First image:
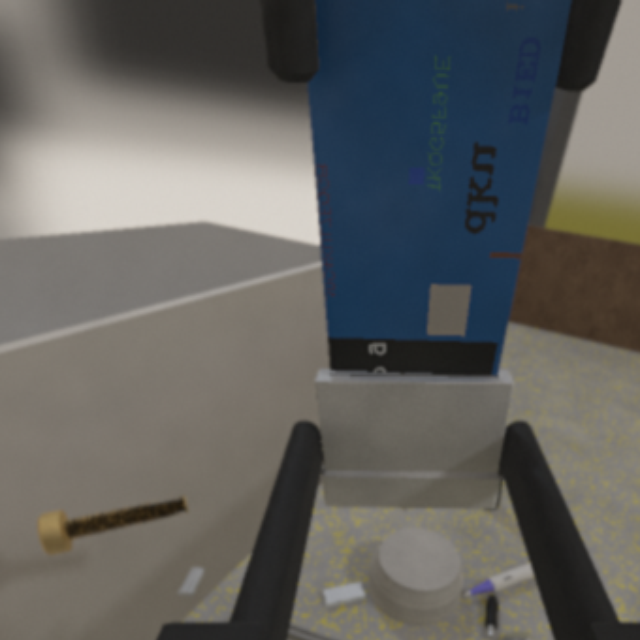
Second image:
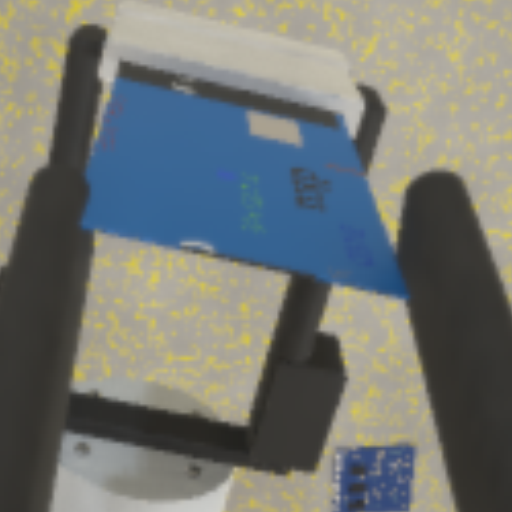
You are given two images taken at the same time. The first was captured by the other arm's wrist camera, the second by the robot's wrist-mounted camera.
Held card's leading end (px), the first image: (413, 373)
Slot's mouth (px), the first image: (413, 375)
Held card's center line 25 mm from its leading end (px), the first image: (418, 295)
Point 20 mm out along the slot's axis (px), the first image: (415, 313)
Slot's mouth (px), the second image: (231, 90)
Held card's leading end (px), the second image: (231, 90)
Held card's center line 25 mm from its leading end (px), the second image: (234, 127)
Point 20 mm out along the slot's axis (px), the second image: (233, 112)
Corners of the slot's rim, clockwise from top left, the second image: (121, 60), (342, 113), (340, 120), (119, 67)
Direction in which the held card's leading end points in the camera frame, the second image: [0.03, -0.44, 0.90]
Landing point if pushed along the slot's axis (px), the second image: (231, 90)
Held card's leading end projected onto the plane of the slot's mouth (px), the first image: (413, 375)

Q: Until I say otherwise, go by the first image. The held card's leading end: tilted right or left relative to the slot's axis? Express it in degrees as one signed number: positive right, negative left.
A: -1

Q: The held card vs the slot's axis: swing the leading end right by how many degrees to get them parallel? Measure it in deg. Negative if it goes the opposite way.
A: 1

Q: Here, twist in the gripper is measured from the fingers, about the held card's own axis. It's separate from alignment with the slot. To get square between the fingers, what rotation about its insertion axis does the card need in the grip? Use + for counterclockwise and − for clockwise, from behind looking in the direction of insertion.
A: 13°

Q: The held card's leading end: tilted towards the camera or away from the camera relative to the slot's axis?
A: Away
